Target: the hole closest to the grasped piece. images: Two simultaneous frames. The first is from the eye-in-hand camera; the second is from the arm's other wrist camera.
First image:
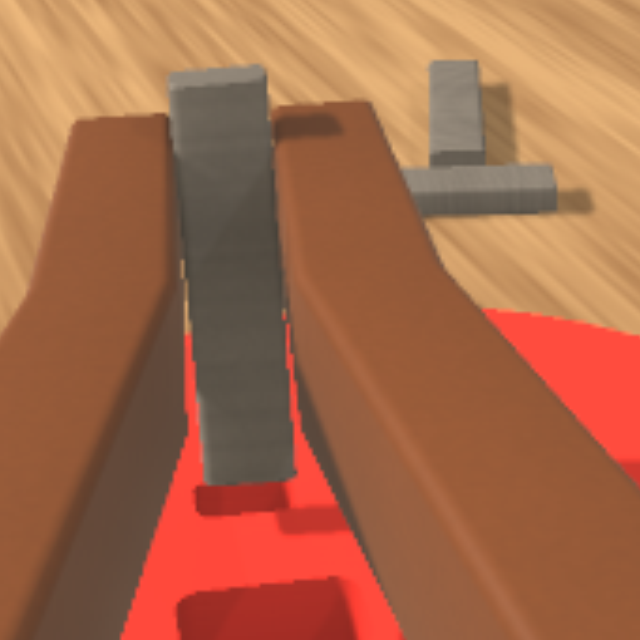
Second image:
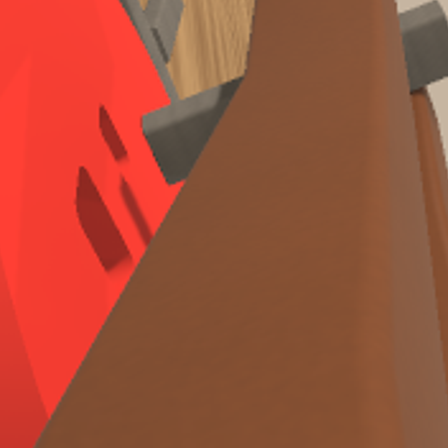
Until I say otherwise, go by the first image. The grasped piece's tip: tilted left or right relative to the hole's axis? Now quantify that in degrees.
1° right
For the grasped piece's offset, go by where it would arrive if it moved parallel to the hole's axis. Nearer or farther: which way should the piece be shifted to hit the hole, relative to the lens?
Farther
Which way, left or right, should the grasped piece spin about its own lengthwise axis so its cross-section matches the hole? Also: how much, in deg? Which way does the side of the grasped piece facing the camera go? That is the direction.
5° right
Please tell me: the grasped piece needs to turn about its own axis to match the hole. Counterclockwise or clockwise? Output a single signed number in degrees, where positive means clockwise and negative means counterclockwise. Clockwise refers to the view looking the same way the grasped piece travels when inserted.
-5
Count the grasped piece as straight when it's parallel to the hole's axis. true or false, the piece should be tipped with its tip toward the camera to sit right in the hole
false
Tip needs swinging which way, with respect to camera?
Away from the camera.
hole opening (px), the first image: [244, 496]
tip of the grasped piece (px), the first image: [249, 472]
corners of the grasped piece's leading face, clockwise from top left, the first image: [203, 463], [294, 456], [297, 481], [204, 488]
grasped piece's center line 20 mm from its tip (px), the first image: [230, 239]
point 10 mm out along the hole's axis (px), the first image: [237, 391]
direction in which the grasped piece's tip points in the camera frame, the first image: [0.10, 0.95, 0.30]
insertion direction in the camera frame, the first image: [0.08, 0.92, 0.39]
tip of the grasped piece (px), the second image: [154, 151]
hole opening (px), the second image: [114, 143]
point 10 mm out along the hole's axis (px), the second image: [201, 114]
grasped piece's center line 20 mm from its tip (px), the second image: [332, 81]
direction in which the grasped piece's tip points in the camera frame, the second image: [-0.93, 0.37, 0.04]
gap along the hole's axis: 4.6 mm
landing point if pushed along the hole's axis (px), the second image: [114, 164]
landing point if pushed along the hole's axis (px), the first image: [253, 520]
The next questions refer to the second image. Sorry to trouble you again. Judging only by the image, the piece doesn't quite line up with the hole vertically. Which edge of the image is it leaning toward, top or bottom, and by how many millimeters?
Bottom, 2.1 mm
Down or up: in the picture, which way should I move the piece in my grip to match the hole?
up
